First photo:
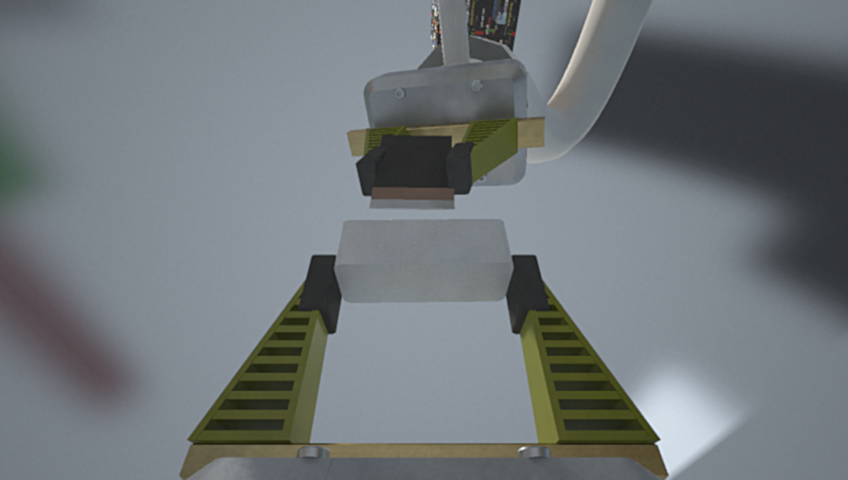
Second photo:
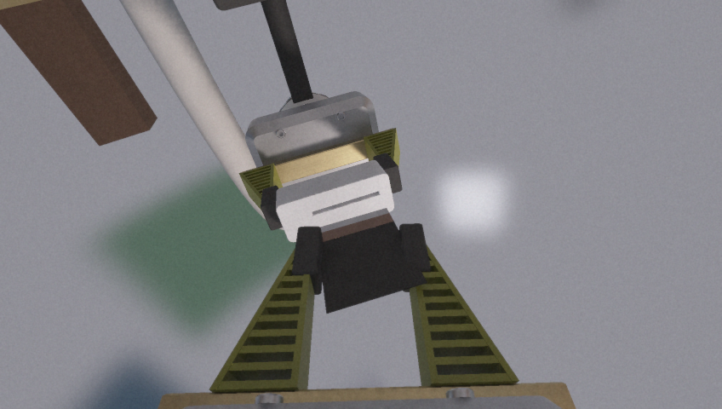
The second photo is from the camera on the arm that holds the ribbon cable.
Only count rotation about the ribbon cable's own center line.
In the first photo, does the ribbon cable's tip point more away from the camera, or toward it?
toward
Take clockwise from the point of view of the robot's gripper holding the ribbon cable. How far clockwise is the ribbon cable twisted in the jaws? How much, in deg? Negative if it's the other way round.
-11.2
